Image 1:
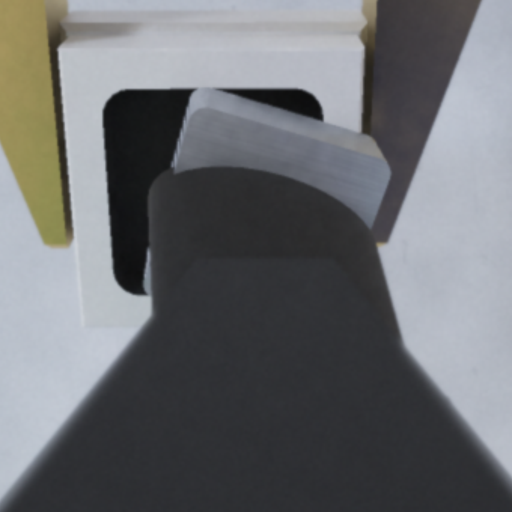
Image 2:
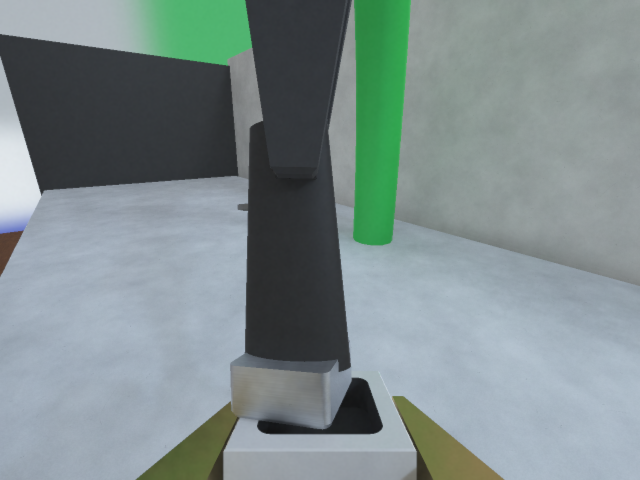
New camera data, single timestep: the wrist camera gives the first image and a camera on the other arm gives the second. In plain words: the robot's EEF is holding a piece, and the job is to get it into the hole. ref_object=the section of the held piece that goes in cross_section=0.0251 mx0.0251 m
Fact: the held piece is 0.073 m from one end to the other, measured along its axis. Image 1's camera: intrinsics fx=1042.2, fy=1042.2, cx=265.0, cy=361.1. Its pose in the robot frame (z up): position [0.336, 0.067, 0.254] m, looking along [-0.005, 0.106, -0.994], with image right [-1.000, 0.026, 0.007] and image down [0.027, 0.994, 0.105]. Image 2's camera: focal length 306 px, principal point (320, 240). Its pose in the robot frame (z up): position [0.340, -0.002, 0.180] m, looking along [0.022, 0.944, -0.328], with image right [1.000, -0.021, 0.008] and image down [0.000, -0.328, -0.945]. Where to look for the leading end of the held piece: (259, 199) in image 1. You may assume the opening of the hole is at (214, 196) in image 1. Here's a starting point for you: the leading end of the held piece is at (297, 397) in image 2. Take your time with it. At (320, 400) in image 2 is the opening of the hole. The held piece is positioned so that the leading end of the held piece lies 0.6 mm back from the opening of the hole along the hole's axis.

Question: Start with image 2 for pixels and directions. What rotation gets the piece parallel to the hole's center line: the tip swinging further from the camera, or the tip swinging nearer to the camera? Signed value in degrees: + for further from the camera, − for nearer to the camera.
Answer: 1
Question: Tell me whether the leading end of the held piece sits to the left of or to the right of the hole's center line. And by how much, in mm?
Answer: Left, 6 mm
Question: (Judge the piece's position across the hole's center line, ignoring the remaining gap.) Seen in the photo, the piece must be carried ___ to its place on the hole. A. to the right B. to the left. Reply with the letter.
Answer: A
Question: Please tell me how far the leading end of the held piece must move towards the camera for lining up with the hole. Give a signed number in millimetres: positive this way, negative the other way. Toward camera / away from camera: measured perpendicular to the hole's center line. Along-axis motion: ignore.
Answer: 0
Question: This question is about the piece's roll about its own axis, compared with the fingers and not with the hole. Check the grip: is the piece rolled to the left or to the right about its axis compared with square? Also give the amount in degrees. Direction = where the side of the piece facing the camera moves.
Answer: Left, 17°
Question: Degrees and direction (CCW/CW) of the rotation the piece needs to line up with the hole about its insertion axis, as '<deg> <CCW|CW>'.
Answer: 17 CCW
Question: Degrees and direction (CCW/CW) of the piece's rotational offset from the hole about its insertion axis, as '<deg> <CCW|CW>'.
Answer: 17 CW
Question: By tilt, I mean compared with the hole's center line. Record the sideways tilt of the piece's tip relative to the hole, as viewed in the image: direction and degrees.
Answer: Right, 2°
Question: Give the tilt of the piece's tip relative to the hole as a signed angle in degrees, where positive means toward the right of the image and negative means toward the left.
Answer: +2°
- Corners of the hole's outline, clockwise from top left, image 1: (100, 88), (324, 87), (319, 295), (114, 296)
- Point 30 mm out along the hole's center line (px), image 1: (207, 280)
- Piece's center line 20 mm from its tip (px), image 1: (268, 253)
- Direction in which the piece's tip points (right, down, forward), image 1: [-0.05, -0.45, 0.89]
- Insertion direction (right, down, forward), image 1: [-0.02, -0.44, 0.90]
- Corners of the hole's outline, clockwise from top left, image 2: (273, 377), (366, 377), (386, 434), (253, 434)
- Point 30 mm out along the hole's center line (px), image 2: (320, 286)
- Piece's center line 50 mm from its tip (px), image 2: (290, 208)
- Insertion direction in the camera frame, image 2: [0.00, 1.00, -0.02]
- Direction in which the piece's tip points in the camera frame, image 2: [0.04, 1.00, -0.03]
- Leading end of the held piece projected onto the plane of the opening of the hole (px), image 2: (297, 400)
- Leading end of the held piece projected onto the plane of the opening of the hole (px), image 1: (259, 198)
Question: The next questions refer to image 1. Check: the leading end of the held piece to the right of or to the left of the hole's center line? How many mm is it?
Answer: Right, 6 mm
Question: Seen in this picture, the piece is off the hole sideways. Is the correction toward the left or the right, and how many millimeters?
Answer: Toward the left, 6 mm
